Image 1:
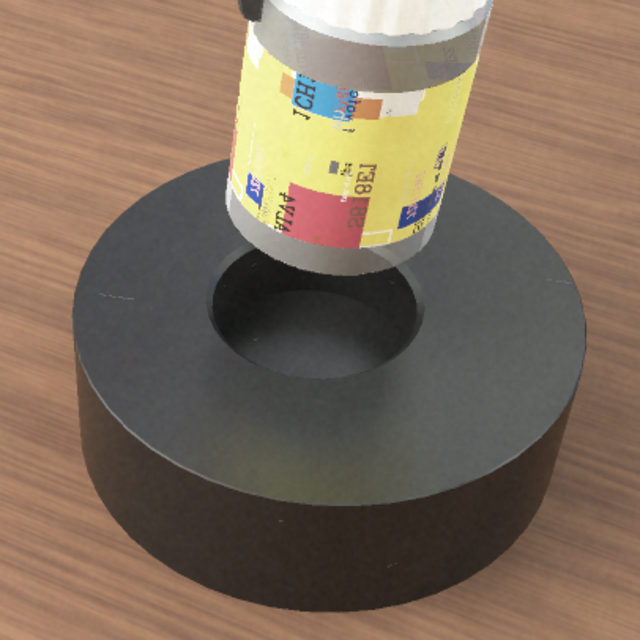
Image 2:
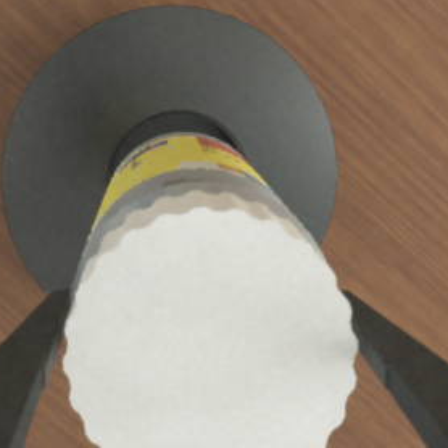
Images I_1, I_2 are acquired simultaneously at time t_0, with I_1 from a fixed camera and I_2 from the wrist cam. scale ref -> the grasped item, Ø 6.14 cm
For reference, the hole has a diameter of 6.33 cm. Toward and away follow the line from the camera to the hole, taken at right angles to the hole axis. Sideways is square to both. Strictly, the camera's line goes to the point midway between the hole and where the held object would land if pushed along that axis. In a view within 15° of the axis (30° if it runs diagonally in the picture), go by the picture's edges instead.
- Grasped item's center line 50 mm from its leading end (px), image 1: (357, 64)
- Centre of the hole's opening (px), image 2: (179, 182)
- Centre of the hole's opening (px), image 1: (314, 300)

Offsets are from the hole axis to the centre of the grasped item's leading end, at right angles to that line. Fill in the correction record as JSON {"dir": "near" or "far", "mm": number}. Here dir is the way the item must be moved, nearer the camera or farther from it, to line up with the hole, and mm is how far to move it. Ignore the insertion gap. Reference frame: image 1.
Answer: {"dir": "near", "mm": 2.9}

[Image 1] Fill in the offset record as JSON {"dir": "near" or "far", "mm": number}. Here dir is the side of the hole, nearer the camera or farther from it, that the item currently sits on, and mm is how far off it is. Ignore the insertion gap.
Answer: {"dir": "far", "mm": 2.9}
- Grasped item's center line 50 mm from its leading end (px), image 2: (194, 266)

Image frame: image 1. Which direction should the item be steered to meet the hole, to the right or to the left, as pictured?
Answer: It should be steered to the left.
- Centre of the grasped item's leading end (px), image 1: (329, 210)
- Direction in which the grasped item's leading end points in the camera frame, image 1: [-0.04, 0.66, 0.75]
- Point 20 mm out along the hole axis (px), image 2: (185, 194)
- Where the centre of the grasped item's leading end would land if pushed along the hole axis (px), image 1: (320, 294)
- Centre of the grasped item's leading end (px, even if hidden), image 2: (183, 209)

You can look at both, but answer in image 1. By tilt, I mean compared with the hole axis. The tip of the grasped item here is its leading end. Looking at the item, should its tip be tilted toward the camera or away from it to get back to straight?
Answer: away
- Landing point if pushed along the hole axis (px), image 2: (173, 187)
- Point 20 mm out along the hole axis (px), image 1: (319, 251)
